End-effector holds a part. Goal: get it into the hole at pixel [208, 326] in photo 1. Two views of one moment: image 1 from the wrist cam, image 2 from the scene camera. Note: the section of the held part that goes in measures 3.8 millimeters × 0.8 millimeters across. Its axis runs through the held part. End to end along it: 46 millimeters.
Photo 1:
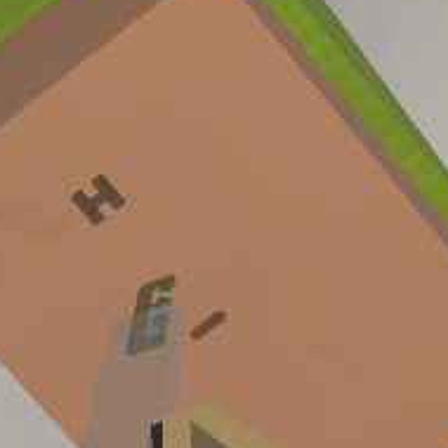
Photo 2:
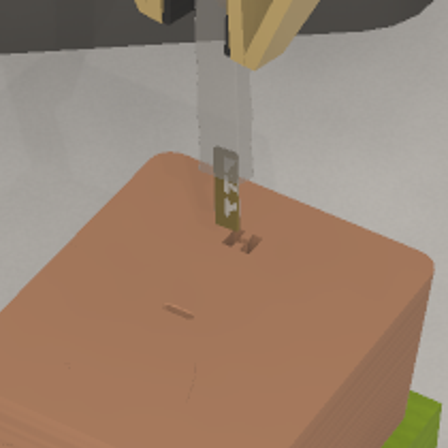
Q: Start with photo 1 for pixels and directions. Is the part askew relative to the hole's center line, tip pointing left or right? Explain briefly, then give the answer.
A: Tip at (157, 283)
20 mm back along its center line: (132, 411)
If it were straight, that would be at (182, 399)
The difference has a component of 52.1 px left
At about 12.38 px/mm, that's 52.1 / 12.38 = 4.2 mm
Its tail end leans asin(4.2 / 20) = 12° that way, so its tip points right
So: right
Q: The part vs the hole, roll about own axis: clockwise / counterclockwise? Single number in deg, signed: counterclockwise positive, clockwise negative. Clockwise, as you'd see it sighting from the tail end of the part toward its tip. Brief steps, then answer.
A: Across its tip, its midline runs from (139, 290) to (175, 277)
Matched to the hole, that would run from (142, 293) to (173, 273)
So it's rolled about 12° clockwise
So: -12
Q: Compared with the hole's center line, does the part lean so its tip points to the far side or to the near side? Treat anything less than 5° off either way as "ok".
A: ok
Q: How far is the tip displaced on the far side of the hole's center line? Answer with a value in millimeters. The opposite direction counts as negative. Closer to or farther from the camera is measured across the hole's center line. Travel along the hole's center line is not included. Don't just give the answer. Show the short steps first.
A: Photo 1: tip at (157, 283), hole at (208, 326)
Photo 2: tip at (227, 226), hole at (178, 310)
Let g be the gap along the axis, d the offset away from photo 1's camera, and s the offset to the right in photo 1
s ≈ -3.7 mm
In photo 1 it looks -4.8 mm out along the axis: 0.48 g + 0.88 d + 0.02 s = -4.8
In photo 2 it looks 11.2 mm out along the axis: 0.78 g - 0.41 d - 0.48 s = 11.2
Solving: g = 7.2 mm, d = -9.3 mm
So: -9.3
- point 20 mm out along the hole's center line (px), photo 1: (238, 440)
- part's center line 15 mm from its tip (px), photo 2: (224, 118)
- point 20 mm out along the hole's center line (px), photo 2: (196, 182)
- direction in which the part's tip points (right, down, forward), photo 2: [0.04, 0.82, 0.57]
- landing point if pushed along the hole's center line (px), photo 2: (221, 271)
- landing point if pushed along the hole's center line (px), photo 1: (150, 249)
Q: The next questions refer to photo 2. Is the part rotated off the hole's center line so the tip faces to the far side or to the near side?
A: near side
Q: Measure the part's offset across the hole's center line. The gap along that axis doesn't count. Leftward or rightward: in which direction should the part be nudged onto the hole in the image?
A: Leftward
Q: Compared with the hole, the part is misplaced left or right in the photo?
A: Right
